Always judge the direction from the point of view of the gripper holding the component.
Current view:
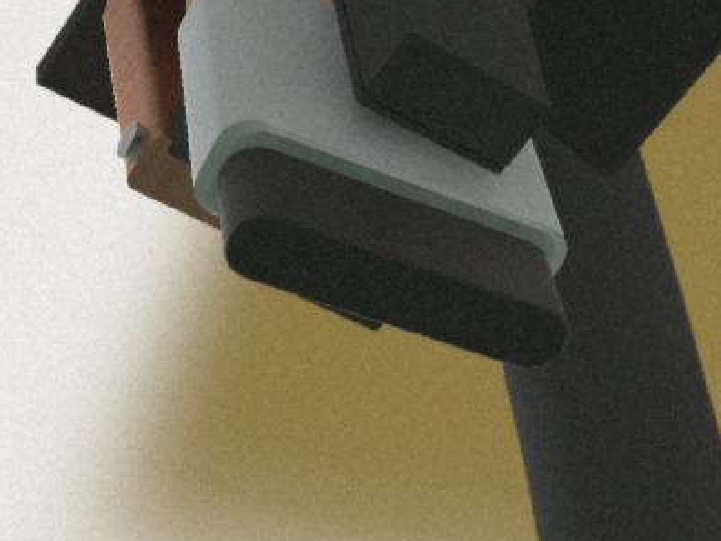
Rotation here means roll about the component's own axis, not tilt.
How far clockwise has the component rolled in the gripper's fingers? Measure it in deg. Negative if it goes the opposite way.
+7

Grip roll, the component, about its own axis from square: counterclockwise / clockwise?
clockwise
